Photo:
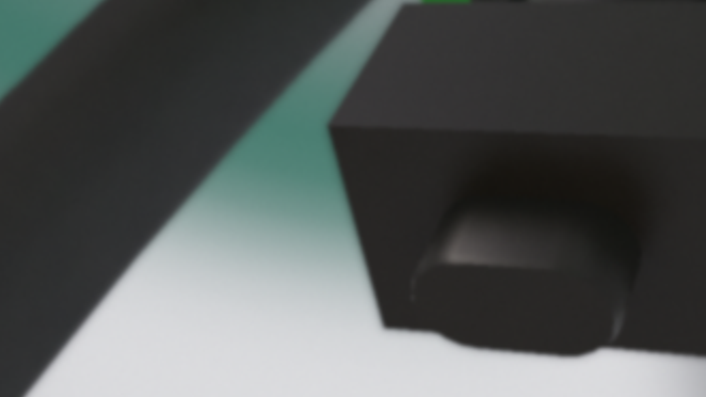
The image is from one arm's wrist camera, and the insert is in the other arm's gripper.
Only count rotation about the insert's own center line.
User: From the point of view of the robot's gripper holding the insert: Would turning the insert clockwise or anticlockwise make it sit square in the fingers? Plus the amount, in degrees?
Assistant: Clockwise, 9°
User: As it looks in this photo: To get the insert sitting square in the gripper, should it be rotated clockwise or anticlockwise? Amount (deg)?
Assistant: Anticlockwise, 9°
